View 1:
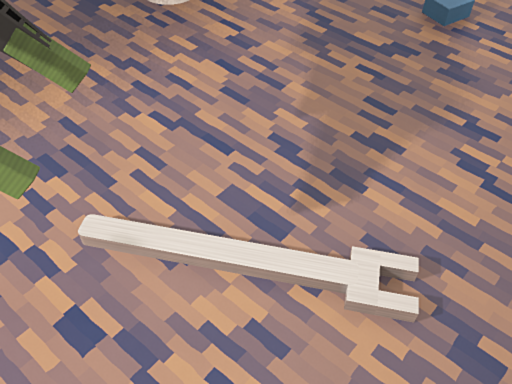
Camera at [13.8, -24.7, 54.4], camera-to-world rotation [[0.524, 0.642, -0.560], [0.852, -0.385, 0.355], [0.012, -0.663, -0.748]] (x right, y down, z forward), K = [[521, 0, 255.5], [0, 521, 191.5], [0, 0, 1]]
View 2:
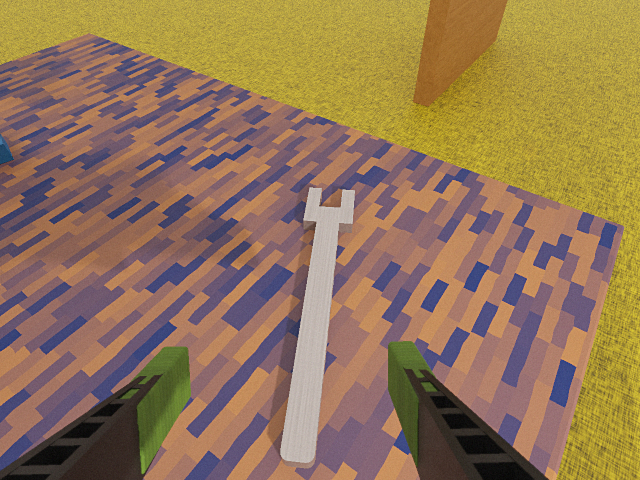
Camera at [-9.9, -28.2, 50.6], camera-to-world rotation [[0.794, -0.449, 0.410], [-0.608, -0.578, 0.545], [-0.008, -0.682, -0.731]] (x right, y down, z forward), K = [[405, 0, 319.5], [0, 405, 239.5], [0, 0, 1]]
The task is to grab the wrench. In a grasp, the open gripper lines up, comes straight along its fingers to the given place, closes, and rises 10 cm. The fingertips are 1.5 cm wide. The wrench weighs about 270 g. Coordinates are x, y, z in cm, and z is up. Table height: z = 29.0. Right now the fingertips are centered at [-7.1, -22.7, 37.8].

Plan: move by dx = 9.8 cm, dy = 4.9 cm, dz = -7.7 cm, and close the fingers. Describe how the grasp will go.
A finger hits the wrench on the way in.

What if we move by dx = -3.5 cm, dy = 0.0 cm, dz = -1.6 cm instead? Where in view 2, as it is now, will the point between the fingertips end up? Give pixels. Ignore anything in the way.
[203, 453]
